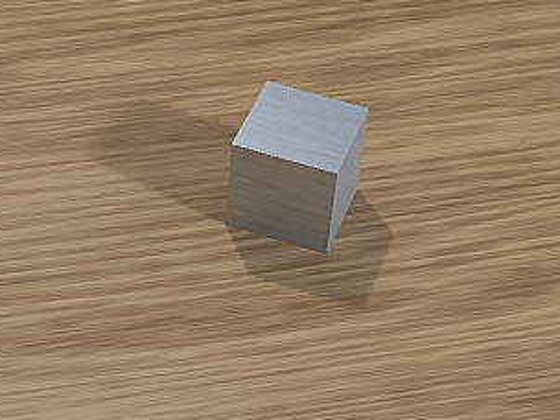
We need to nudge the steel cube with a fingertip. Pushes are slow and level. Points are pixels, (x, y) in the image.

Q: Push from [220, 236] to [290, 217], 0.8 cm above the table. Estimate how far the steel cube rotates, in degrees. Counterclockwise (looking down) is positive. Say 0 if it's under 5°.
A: 14
